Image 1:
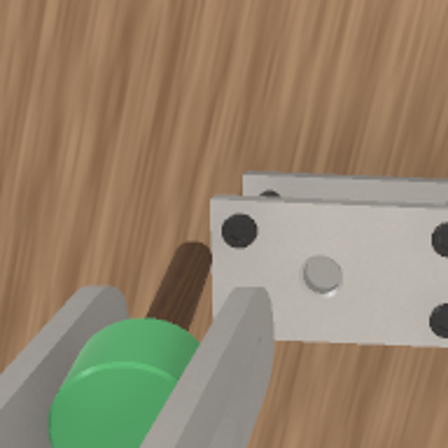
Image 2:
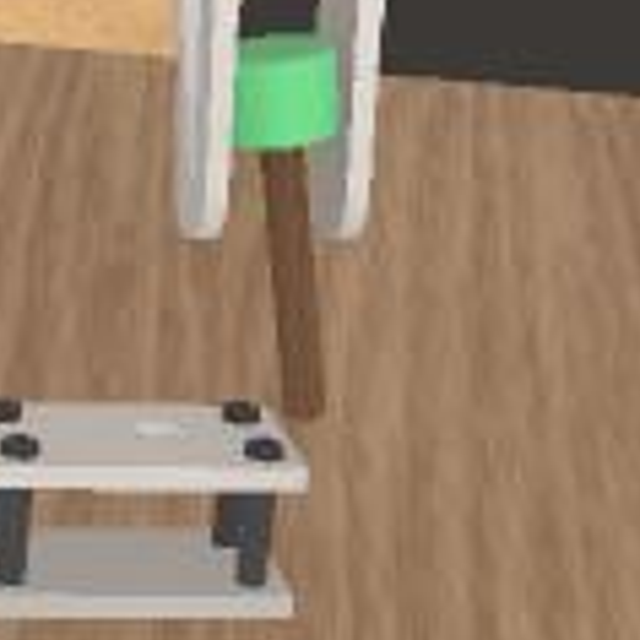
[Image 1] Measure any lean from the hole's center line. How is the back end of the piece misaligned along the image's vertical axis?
Tilted down
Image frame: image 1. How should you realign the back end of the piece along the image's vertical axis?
Tilt it up
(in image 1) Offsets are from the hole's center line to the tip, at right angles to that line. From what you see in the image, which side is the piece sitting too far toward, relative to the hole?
The left
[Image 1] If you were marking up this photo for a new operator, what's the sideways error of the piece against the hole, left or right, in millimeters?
Left, 21.4 mm
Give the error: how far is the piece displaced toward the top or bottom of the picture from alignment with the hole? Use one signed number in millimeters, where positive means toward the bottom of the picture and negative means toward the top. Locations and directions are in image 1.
-5.3 mm
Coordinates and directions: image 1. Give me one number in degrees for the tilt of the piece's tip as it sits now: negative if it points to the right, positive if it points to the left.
+9.9°
